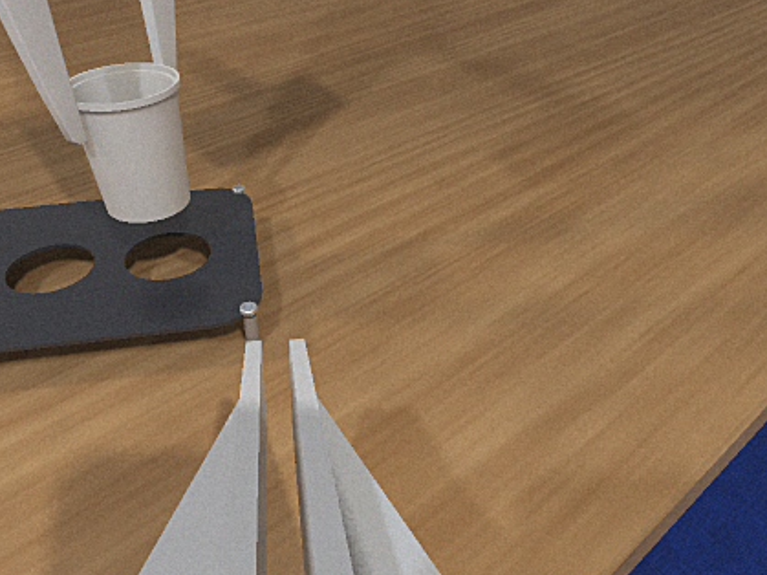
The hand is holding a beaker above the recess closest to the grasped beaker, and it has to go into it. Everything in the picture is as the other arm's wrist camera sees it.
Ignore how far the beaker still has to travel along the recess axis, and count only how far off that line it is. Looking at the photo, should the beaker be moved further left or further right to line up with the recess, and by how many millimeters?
Further right, 2 mm
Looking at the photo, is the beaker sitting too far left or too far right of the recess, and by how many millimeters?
Too far left, 2 mm
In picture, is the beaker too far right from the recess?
No
